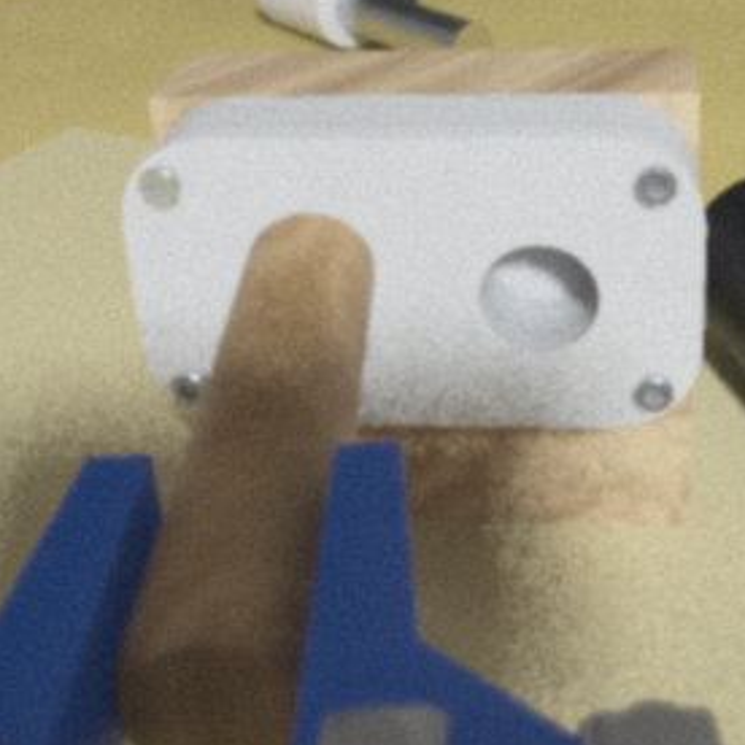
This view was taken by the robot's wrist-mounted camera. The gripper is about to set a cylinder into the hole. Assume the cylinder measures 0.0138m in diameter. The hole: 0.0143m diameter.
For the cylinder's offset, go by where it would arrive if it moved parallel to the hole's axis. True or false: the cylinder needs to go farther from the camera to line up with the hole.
True
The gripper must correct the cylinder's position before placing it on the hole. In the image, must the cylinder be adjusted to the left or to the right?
To the right
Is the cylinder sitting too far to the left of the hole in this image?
Yes
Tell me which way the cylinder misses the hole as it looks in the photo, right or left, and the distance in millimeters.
Left, 25.5 millimeters
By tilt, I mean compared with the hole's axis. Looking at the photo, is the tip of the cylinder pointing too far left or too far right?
It's pointing too far left.
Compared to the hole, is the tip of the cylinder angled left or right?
Left.
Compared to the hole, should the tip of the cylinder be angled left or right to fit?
Right.
